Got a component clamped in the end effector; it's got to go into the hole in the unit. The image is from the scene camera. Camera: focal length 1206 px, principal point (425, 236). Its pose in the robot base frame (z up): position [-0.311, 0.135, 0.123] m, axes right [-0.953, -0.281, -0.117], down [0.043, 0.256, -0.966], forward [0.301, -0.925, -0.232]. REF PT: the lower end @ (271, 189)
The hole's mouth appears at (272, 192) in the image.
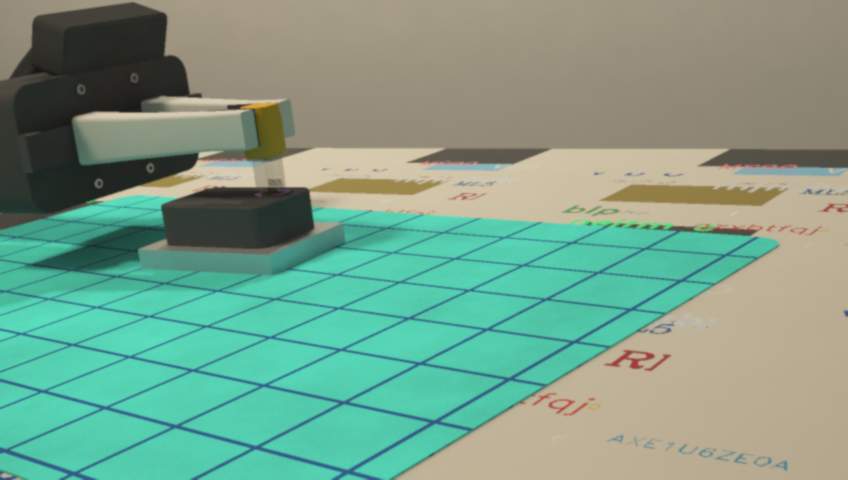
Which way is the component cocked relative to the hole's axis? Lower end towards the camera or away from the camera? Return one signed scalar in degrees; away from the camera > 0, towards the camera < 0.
0
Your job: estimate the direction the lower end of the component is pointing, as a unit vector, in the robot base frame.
[0.01, 0.00, -1.00]
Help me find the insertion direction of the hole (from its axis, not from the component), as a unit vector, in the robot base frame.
[0.00, 0.00, -1.00]
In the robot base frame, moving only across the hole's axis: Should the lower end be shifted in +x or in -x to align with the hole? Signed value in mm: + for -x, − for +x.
0.2
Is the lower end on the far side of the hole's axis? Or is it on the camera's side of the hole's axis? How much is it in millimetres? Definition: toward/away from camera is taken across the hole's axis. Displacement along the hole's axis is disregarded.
Unclear from this view: probably between 4.0 mm to the camera's side and 6.0 mm to the far side. I'd look again from closer, or from another side.
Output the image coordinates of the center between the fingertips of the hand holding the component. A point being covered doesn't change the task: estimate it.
(268, 124)
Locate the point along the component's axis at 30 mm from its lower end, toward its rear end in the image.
(261, 121)
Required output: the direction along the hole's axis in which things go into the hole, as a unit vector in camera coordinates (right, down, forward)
[0.12, 0.97, 0.23]
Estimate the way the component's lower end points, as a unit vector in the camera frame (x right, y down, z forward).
[0.11, 0.97, 0.24]
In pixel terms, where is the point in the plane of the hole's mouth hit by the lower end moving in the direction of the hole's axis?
(271, 192)
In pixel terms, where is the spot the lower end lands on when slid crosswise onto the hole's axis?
(271, 189)
